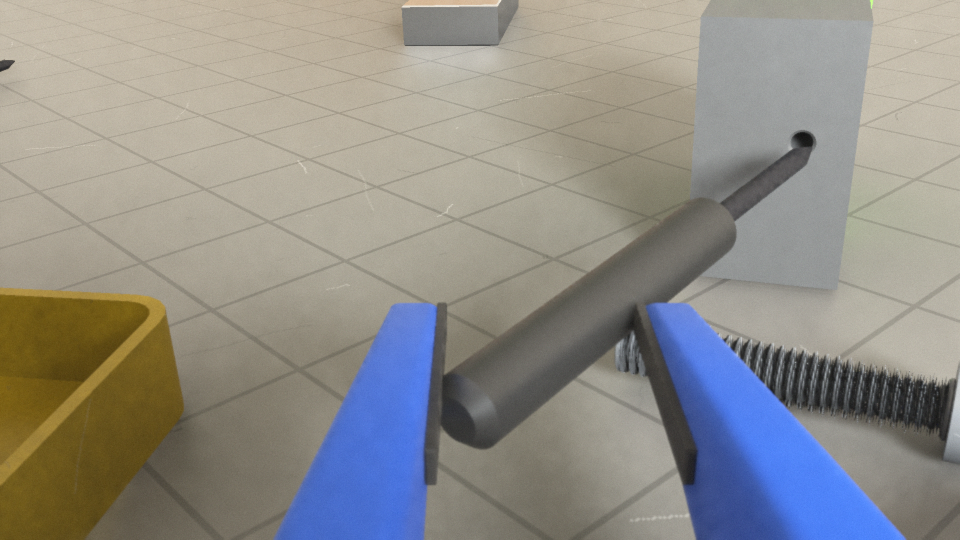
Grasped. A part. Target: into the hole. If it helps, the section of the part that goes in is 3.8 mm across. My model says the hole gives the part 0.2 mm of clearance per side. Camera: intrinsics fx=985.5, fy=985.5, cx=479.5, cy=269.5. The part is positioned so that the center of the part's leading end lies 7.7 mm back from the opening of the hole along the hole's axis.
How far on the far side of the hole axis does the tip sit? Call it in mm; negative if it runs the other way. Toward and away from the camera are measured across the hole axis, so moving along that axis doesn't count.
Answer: -2
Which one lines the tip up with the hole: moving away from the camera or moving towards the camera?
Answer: Away
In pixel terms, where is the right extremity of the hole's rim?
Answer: (813, 143)
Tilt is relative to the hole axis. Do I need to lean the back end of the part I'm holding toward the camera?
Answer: Yes.
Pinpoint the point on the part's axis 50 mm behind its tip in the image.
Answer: (674, 252)
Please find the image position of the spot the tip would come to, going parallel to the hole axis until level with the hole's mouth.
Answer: (812, 135)
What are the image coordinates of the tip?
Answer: (811, 148)
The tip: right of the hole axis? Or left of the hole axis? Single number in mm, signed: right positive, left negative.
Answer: 2
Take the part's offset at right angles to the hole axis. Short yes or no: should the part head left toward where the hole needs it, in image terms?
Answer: Yes
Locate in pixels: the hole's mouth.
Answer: (801, 143)
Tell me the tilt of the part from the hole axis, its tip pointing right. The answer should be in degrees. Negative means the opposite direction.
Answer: 21
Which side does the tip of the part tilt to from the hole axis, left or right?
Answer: Right
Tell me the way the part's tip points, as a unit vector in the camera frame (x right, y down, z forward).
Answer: [0.63, -0.40, 0.66]
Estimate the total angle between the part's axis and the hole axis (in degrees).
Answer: 22°
